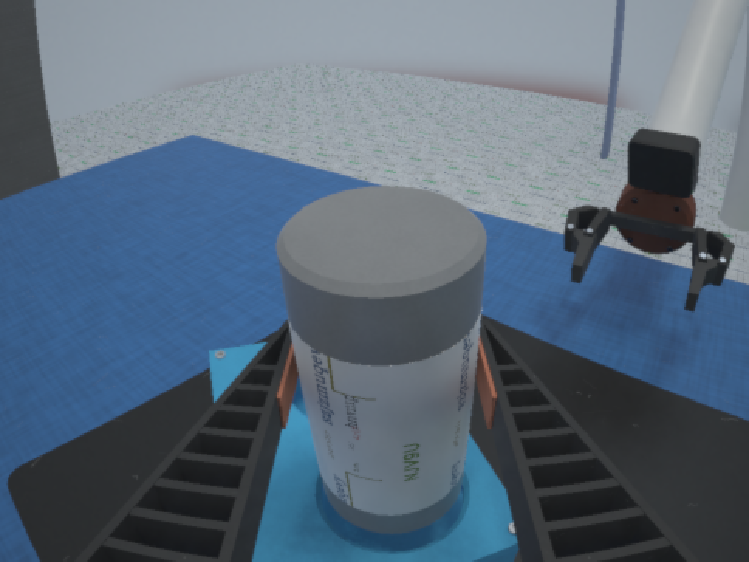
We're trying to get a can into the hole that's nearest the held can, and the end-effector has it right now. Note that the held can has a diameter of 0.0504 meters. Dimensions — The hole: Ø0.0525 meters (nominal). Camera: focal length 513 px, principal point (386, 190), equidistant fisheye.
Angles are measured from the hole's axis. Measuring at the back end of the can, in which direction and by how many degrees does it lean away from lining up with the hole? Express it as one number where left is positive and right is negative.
+2°
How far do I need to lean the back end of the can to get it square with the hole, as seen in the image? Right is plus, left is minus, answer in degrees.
2°
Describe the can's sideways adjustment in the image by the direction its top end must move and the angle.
Right, 2°
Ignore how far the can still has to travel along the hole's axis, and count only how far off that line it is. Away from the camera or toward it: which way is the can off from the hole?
away
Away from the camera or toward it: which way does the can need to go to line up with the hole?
toward
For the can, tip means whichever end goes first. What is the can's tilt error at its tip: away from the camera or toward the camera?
The tip is off by 3° away from the camera.
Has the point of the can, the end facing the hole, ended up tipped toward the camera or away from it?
Away from it
